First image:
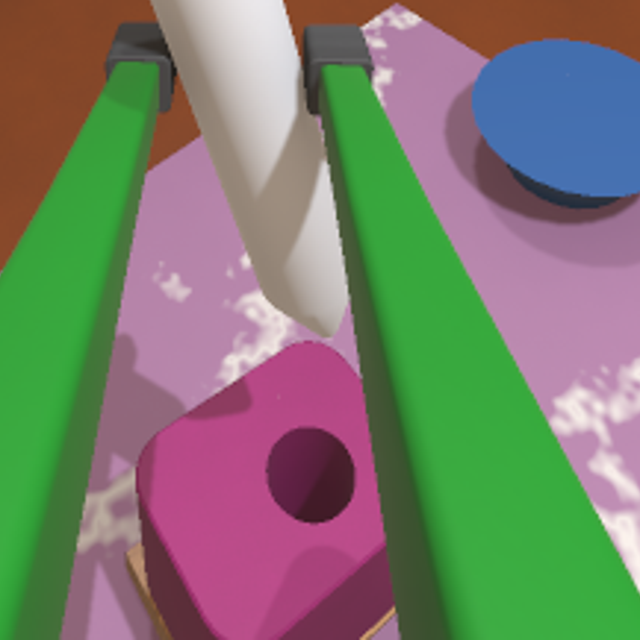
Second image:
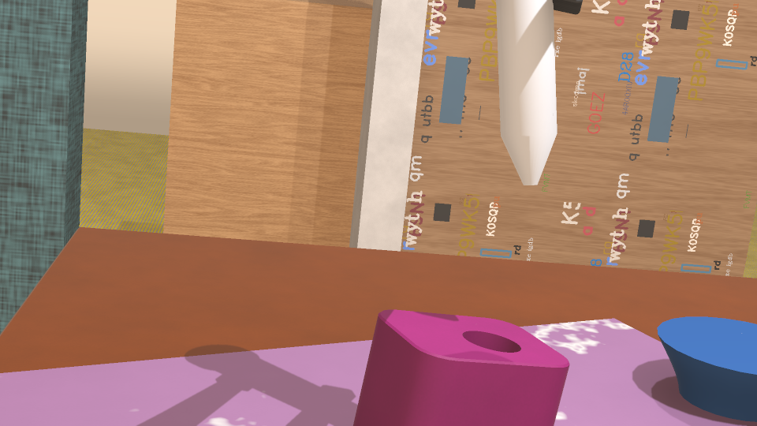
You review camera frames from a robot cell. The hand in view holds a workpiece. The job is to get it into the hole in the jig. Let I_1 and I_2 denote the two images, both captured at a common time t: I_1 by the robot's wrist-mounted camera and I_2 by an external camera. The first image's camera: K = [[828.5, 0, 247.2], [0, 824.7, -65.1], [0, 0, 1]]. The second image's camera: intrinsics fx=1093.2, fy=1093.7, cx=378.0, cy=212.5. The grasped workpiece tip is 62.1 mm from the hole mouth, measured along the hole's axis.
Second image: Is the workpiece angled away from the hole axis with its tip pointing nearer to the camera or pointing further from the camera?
Nearer
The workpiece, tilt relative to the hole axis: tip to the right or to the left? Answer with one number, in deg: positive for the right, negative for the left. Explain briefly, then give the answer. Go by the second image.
Tip at (530, 184)
50 mm back along its center line: (526, 50)
If it were straight, that would be at (562, 53)
The difference has a component of 36.6 px to the left
At about 2.73 px/mm, that's 36.6 / 2.73 = 13.4 mm
Its tail end leans asin(13.4 / 50) = 16° that way, so its tip points to the right
Final answer: 16
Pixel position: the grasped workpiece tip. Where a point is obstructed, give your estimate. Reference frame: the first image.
(327, 326)
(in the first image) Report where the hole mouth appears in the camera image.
(310, 472)
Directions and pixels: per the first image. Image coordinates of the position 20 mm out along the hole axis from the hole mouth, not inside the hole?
(315, 432)
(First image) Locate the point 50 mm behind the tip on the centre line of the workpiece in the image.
(272, 164)
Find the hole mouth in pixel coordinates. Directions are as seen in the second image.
(491, 341)
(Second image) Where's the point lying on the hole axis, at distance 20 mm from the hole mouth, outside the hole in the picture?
(503, 292)
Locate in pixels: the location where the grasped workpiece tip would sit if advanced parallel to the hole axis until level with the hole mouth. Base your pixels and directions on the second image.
(491, 340)
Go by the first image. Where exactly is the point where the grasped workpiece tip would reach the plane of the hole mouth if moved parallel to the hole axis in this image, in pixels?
(310, 469)
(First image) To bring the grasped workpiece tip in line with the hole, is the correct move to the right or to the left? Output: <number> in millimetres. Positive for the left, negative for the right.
-0.2
